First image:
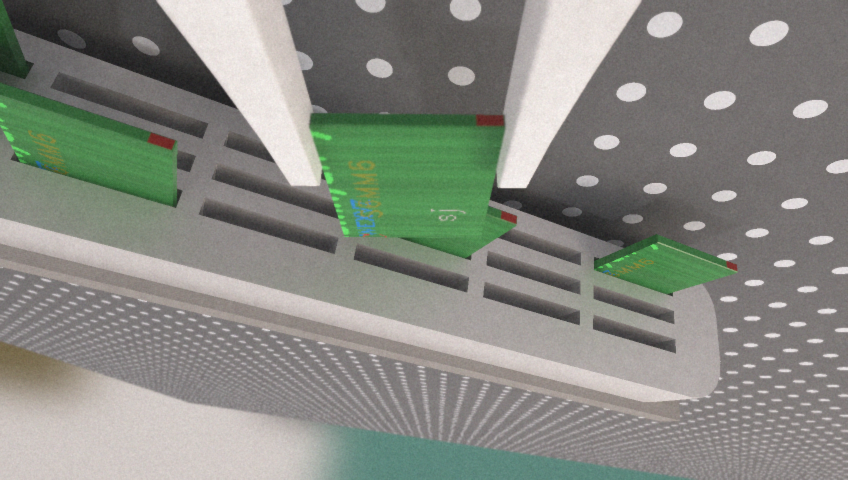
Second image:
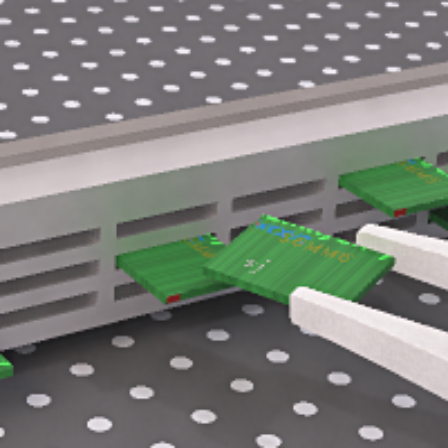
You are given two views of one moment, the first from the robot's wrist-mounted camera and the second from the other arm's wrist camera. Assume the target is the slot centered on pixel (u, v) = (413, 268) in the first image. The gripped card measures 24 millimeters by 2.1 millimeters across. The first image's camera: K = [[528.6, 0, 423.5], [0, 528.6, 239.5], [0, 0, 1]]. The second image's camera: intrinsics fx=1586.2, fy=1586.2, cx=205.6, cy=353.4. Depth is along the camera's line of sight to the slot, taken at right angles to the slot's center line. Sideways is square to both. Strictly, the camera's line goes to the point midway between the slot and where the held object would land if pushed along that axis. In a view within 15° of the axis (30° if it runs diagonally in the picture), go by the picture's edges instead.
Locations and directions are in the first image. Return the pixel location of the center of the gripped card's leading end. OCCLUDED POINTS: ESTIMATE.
(412, 232)

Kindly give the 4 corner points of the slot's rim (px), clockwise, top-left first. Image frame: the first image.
(357, 243), (469, 276), (467, 292), (353, 259)

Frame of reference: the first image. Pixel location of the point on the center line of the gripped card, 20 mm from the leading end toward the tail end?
(409, 172)

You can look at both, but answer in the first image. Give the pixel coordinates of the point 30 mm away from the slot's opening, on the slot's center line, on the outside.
(487, 214)

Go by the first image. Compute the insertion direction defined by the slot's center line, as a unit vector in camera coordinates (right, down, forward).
[-0.40, 0.33, 0.85]

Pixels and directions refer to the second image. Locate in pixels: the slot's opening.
(167, 220)

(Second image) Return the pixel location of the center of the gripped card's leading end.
(233, 243)

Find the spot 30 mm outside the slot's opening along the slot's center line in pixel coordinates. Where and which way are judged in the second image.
(246, 278)

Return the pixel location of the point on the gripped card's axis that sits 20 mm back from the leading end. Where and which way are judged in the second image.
(315, 271)

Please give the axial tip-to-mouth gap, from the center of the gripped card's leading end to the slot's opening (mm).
15.3

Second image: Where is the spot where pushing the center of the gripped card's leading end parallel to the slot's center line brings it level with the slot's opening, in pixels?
(194, 215)

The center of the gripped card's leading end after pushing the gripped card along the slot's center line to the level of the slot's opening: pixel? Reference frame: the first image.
(383, 258)

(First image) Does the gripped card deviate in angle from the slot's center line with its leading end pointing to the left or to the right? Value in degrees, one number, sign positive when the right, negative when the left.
24

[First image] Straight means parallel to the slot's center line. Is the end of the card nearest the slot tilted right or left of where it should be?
right

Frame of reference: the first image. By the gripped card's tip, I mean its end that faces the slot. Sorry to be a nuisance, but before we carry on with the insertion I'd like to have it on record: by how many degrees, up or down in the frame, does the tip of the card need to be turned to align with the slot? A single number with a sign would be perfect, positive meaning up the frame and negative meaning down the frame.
+4°

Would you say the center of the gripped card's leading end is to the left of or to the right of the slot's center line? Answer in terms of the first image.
left

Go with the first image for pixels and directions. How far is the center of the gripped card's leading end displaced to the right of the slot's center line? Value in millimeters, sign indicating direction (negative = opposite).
-6.6

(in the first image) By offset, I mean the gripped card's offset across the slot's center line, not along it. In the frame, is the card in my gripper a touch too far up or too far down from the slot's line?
up

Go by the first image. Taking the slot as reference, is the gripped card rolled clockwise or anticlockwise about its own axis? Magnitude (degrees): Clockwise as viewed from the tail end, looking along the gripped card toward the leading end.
7 degrees anticlockwise

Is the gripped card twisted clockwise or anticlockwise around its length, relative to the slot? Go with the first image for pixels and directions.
anticlockwise
